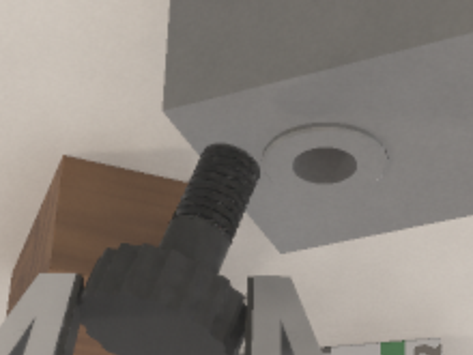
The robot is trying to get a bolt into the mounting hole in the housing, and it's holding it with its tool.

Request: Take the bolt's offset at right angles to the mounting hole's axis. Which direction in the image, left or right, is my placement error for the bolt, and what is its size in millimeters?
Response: Left, 12.0 mm
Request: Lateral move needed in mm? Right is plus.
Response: 12.0 mm
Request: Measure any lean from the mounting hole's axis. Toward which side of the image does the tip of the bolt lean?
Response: Right
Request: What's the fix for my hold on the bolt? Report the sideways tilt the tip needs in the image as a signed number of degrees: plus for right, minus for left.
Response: -18°
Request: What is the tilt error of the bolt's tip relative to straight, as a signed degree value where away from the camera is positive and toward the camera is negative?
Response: +2°
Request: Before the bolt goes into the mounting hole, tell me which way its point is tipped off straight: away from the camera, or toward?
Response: Away
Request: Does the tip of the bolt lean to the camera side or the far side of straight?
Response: It leans to the far side, by 2°.
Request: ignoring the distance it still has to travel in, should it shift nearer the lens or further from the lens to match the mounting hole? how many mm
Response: further from the lens, 11.4 mm
